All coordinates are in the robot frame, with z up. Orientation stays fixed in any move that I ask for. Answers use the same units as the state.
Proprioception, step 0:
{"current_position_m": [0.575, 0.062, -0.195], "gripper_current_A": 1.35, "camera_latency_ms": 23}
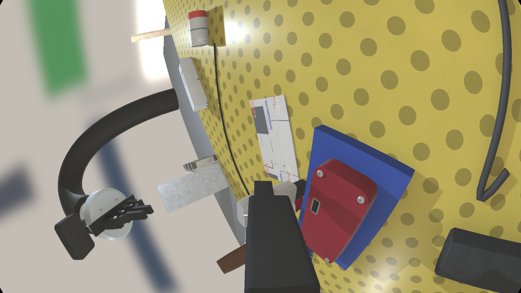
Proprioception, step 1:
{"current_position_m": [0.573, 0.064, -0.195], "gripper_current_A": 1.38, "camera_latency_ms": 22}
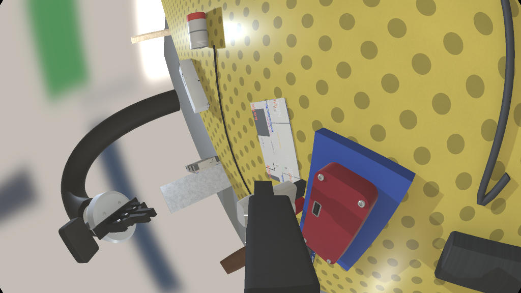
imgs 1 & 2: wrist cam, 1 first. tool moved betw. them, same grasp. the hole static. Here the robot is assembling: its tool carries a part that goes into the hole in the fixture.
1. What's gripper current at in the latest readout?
1.38 A
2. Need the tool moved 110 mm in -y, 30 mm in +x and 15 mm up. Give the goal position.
[0.603, -0.046, -0.180]
